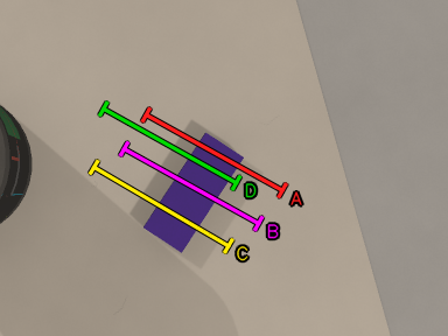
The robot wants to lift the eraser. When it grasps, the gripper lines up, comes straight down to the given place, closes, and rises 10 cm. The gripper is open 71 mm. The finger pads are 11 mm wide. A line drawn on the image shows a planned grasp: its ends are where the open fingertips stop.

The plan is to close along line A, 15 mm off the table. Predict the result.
The fingers miss it, and close on air.
